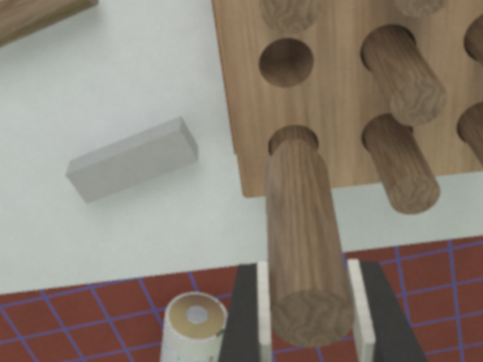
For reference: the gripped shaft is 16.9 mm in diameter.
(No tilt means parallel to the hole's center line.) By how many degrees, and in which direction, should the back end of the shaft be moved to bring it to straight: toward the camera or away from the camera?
2°, away from the camera
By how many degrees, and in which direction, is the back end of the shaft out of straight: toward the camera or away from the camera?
2°, toward the camera
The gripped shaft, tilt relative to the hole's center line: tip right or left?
Right
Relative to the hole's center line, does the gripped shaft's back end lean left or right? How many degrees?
Left, 3°
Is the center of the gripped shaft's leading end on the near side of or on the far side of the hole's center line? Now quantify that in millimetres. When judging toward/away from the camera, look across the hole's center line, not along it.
Far side, 1.4 mm
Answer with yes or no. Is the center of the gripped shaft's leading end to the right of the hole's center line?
No
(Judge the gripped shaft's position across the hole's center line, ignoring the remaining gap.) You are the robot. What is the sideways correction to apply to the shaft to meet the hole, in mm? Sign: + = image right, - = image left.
+4.0 mm
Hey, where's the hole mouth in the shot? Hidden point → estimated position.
(286, 63)
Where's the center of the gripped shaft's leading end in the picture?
(293, 151)
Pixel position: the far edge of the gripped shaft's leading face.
(296, 164)
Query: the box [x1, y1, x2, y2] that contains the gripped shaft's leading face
[277, 138, 309, 164]
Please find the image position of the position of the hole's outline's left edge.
(259, 69)
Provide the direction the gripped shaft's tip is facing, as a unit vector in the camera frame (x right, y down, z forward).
[0.05, -0.52, 0.85]
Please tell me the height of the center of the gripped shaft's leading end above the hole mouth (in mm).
52.0 mm
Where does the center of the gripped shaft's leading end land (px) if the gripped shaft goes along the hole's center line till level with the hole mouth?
(276, 69)
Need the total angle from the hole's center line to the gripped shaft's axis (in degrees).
3°
